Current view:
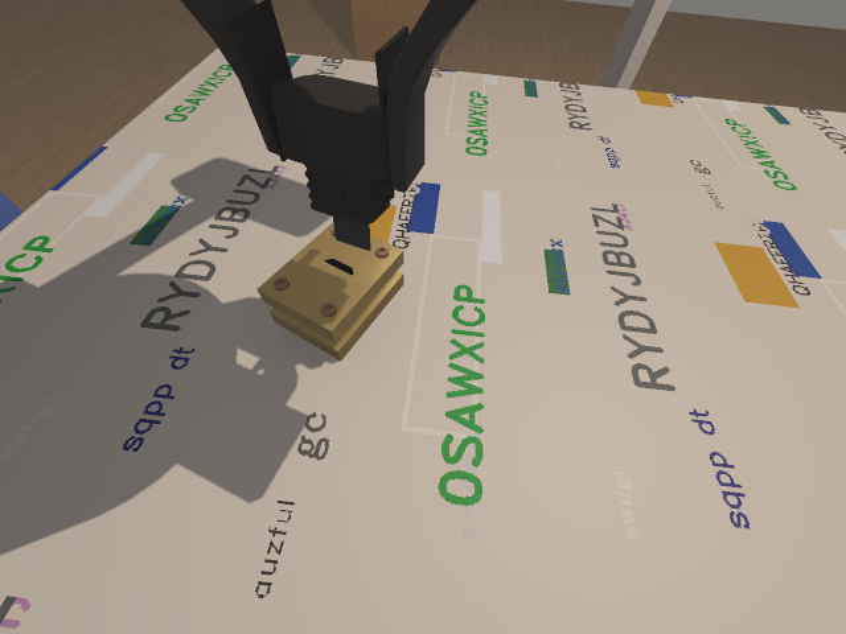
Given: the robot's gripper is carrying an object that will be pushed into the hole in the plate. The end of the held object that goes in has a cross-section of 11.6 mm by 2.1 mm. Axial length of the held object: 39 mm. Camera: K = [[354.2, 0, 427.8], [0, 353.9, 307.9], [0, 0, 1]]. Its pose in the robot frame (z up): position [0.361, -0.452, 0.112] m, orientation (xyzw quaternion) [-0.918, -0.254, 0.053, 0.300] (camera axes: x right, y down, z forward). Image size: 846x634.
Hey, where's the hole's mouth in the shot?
[340, 265]
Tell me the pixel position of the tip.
[354, 243]
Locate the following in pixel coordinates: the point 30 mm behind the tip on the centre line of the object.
[345, 137]
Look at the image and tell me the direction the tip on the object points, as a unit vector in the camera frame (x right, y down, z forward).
[-0.08, 0.70, 0.71]
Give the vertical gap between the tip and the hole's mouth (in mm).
17.9 mm
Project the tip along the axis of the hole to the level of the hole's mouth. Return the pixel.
[360, 282]
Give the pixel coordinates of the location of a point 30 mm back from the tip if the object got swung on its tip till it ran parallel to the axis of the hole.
[339, 146]
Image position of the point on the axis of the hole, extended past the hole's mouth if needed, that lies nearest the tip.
[331, 226]
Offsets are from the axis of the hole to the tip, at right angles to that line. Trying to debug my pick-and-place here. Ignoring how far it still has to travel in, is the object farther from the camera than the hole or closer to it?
Closer
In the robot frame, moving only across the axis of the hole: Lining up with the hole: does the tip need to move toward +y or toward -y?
+y
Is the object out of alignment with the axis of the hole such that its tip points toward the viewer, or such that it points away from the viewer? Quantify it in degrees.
Toward, 8°
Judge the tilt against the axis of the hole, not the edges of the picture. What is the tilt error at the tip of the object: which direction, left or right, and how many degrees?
Left, 4°
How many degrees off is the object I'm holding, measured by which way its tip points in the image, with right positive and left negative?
-4°
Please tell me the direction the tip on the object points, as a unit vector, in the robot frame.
[0.06, -0.14, -0.99]
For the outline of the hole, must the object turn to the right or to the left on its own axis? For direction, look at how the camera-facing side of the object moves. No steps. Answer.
Left
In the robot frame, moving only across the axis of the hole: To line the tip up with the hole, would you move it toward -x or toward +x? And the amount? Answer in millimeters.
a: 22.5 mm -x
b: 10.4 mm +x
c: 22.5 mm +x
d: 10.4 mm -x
d
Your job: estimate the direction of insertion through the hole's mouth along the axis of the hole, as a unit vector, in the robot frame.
[0.00, 0.00, -1.00]
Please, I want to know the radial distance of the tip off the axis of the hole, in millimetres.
10.6 mm
